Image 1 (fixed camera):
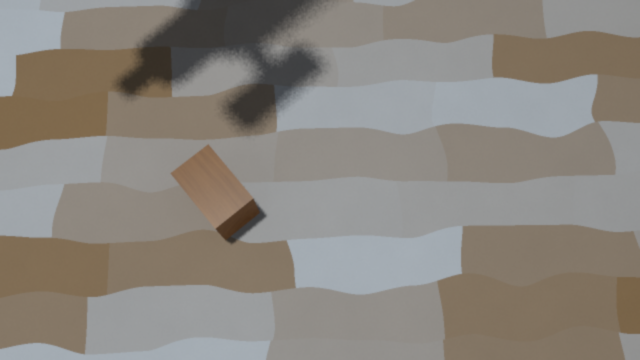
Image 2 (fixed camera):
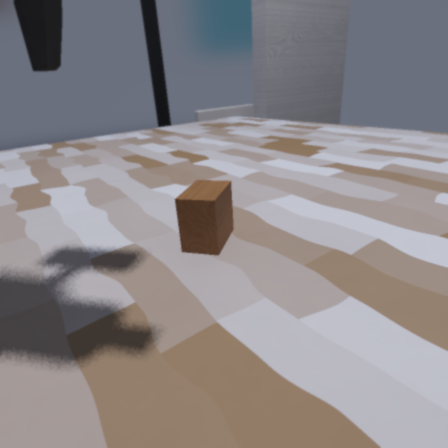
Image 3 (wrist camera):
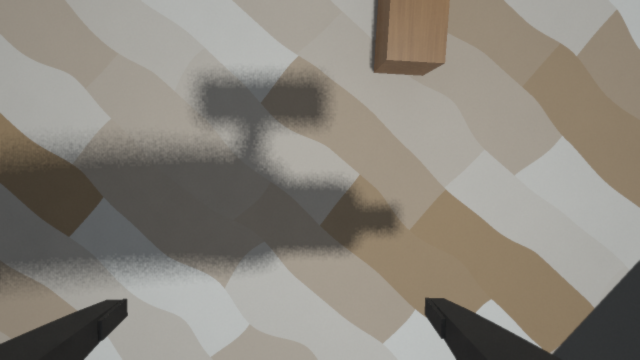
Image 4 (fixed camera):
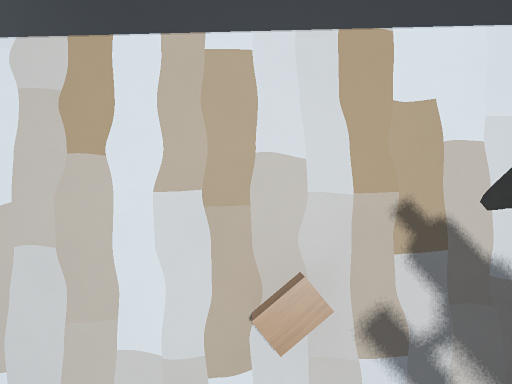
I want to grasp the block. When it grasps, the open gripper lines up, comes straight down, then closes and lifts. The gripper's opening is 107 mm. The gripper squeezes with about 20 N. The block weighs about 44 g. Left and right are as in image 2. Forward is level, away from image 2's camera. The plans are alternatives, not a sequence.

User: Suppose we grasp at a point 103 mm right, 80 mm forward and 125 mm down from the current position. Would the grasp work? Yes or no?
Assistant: No

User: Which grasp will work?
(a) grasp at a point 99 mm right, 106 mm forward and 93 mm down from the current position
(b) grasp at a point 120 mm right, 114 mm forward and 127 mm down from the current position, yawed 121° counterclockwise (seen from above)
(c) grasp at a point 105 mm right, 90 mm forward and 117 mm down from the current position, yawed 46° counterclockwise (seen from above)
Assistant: (a)

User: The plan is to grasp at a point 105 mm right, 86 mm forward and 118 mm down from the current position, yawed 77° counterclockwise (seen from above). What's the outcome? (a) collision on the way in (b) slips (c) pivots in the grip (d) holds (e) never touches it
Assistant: b
